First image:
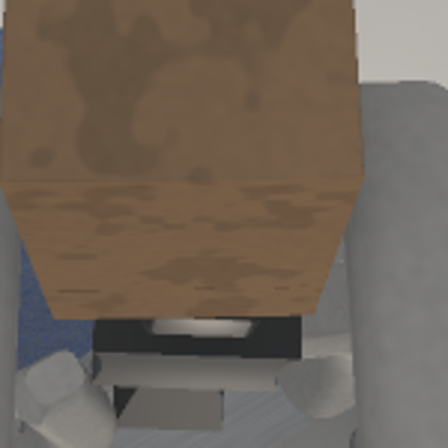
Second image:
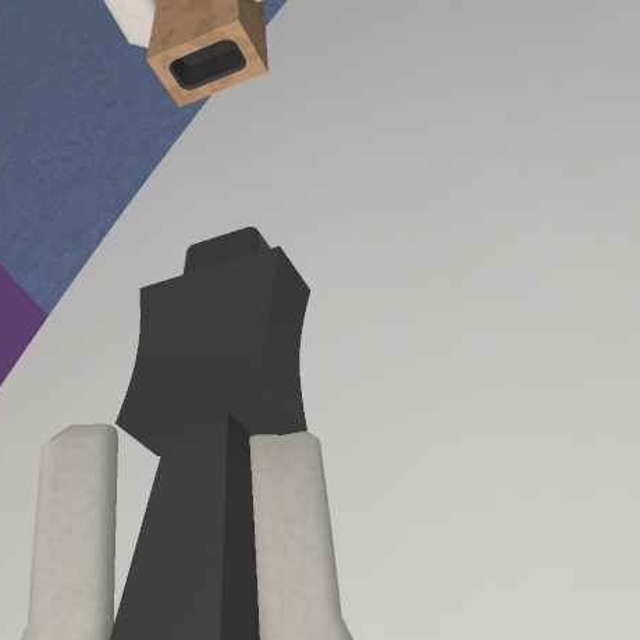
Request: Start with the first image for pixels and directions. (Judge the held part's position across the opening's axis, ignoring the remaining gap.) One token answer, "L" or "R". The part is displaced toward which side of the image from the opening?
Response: R
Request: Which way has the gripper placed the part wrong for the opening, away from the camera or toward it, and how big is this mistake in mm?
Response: Away from the camera, 3.7 mm.
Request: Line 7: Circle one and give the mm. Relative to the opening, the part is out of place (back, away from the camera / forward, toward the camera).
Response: Back, away from the camera, 3.7 mm
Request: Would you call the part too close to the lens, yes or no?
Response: No
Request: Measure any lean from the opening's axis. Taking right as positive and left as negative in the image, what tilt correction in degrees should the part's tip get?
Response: -4°
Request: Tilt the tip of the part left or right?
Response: Left
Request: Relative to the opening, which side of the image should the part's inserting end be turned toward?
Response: Left
